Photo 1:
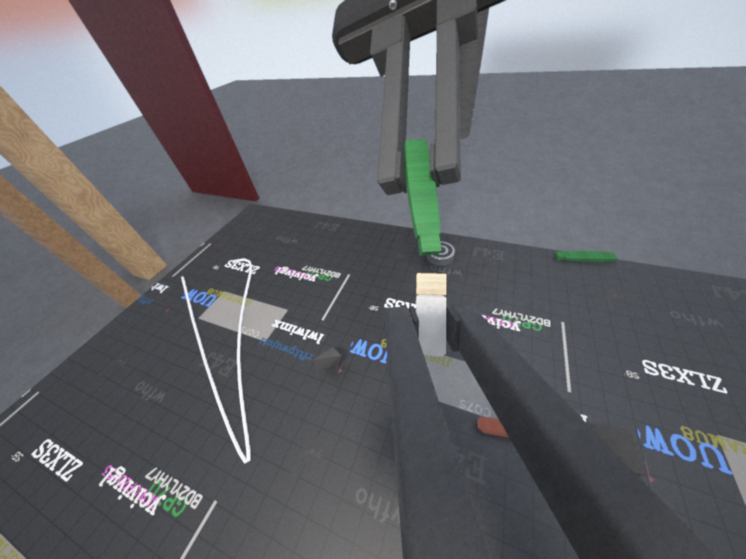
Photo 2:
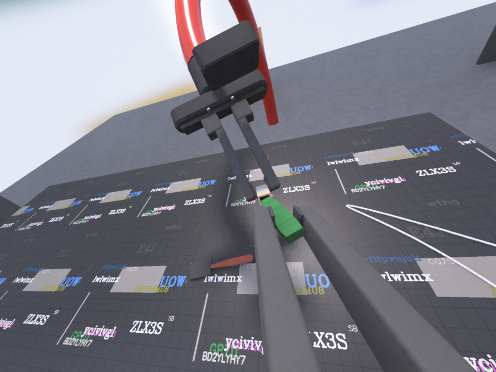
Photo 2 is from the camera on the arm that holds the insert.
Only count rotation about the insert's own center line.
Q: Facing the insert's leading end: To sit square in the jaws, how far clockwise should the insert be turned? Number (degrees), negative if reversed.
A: -27

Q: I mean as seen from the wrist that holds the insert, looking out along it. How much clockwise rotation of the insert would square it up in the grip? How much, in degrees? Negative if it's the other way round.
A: 27

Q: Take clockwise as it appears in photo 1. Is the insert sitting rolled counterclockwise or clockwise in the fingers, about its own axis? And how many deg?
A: clockwise, 27°
